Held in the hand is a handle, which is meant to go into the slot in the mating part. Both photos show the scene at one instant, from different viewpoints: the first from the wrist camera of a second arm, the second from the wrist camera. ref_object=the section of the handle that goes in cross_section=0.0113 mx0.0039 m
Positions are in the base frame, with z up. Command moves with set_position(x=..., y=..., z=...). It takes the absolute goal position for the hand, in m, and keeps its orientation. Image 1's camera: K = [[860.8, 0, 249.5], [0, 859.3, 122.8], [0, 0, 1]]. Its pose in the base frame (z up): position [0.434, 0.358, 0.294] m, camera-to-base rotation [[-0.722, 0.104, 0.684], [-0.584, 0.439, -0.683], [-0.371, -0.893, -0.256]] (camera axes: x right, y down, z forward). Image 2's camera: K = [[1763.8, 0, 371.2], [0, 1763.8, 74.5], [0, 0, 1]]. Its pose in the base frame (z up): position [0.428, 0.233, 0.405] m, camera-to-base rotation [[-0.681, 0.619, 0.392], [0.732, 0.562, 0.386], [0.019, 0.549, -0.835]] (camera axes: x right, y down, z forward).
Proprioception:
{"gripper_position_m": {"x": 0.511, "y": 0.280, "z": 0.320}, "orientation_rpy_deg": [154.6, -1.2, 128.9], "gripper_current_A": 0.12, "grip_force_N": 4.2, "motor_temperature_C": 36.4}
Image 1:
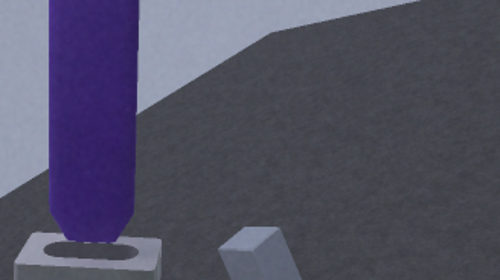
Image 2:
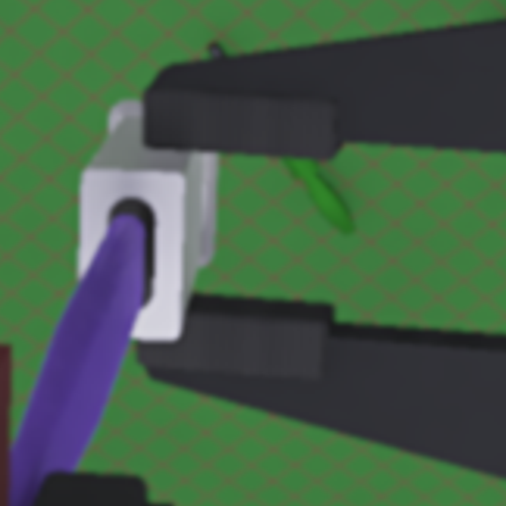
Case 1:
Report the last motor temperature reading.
36.4 C
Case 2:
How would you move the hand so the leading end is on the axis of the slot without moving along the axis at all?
set_position(x=0.511, y=0.280, z=0.320)
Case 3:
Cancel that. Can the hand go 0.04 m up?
set_position(x=0.511, y=0.280, z=0.360)
